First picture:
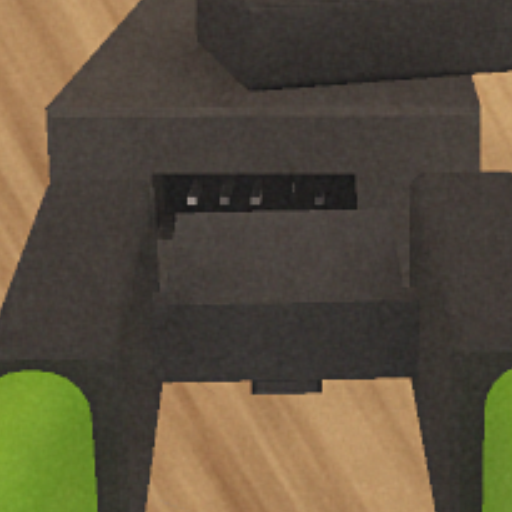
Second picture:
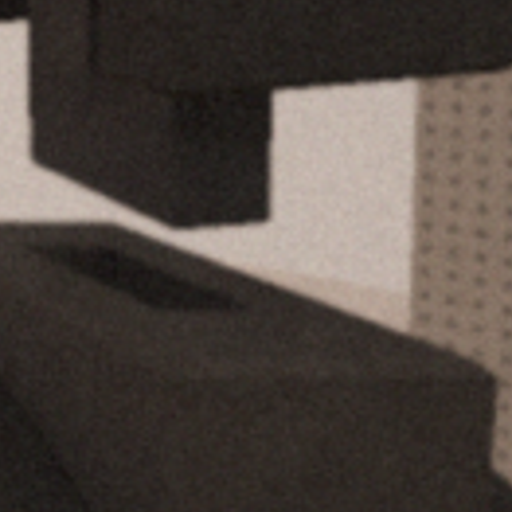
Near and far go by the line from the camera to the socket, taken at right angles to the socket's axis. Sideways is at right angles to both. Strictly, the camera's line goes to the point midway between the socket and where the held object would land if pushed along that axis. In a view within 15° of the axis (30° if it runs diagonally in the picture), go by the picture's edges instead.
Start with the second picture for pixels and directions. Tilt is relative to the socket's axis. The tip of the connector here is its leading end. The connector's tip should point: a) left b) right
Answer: a

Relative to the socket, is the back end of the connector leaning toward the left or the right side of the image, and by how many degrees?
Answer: Toward the left side, 2 degrees

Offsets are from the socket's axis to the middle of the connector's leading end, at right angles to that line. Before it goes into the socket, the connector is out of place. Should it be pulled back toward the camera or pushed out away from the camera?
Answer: Pushed out

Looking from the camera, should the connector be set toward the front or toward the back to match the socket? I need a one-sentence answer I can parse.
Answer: It should be set toward the back.

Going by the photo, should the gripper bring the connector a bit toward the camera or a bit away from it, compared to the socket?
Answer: A bit away from the camera, 3 mm.

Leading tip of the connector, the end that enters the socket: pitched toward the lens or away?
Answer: Away

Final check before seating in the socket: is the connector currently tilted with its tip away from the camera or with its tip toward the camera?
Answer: It is tilted with its tip 6° away from the camera.

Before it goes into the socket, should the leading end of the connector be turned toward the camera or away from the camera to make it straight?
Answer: toward
